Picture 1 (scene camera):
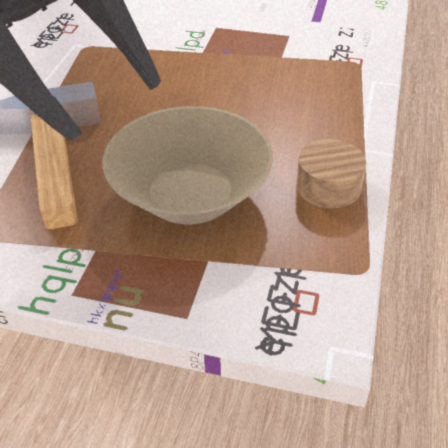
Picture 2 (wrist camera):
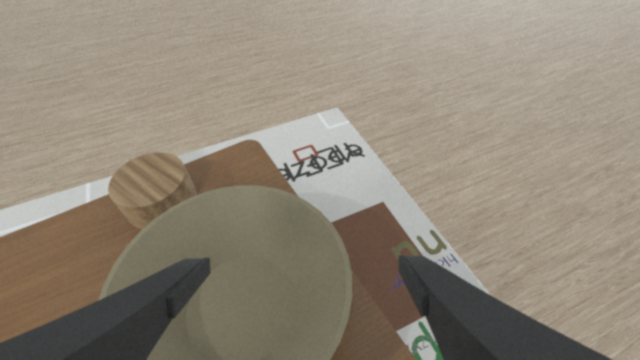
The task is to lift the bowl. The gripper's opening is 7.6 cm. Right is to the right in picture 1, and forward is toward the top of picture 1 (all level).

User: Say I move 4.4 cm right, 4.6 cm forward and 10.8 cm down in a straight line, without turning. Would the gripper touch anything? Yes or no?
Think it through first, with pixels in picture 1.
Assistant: Path of the gripper's tip: (118, 110) to (185, 176)
Height above the table: 11.0 cm to 0.1 cm
After 8.7 cm, a finger hits the bowl at (108, 172).
Answer: Yes
